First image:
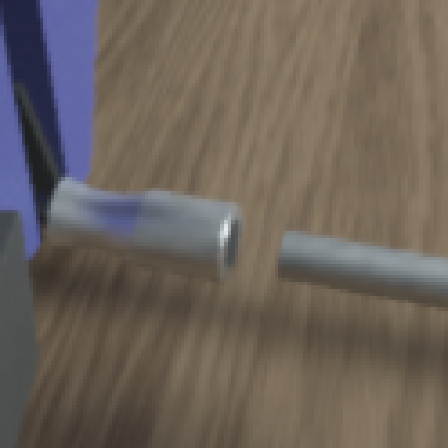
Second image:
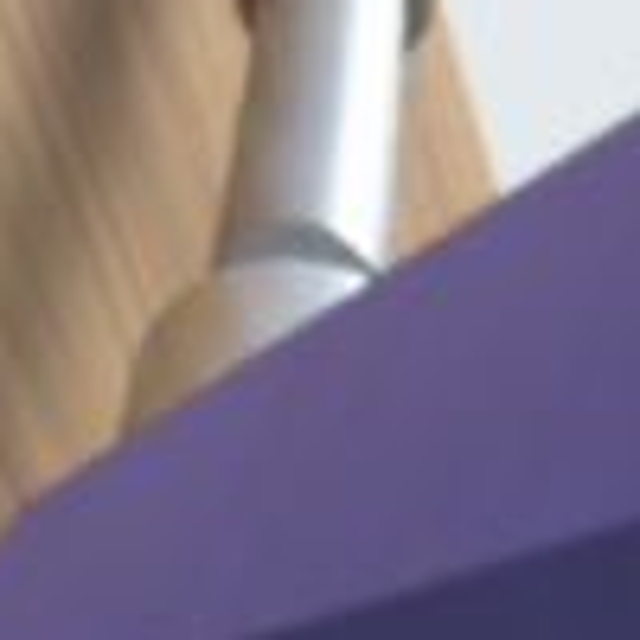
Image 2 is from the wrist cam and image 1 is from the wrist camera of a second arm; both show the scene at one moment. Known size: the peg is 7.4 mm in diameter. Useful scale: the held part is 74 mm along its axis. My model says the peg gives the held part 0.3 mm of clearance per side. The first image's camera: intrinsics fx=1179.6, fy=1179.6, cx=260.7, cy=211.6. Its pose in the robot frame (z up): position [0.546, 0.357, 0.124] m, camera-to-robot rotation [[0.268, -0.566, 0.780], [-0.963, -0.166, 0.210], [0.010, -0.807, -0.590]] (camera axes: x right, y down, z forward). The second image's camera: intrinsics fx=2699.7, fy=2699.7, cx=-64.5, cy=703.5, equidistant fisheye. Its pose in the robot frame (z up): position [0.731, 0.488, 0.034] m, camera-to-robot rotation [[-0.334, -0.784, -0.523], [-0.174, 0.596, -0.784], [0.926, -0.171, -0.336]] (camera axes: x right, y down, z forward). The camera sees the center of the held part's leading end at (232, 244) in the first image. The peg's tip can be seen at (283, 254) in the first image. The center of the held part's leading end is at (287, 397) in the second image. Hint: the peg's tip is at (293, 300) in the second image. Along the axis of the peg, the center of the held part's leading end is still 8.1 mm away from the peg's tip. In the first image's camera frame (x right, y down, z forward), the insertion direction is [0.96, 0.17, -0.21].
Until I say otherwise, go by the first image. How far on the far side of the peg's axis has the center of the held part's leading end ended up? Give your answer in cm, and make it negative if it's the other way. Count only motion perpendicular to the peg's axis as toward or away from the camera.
-0.02
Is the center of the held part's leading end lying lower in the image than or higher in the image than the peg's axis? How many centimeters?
0.02 cm higher
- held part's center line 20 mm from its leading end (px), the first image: (109, 221)
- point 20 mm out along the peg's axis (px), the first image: (158, 232)
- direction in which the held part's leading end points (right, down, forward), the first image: [0.96, 0.17, -0.21]
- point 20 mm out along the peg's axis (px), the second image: (257, 570)
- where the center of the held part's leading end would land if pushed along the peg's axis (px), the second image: (300, 298)
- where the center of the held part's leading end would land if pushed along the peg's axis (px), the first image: (284, 253)
